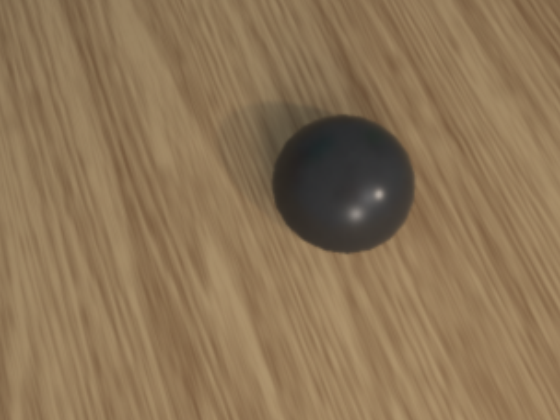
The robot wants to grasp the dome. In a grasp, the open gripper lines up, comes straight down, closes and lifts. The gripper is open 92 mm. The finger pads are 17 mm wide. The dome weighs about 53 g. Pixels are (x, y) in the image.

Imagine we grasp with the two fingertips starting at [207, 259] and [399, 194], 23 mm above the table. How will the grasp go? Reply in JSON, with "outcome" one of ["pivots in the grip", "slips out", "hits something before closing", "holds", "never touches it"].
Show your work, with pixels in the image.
Way in: a finger hits the dome at [395, 175].
Answer: {"outcome": "hits something before closing"}
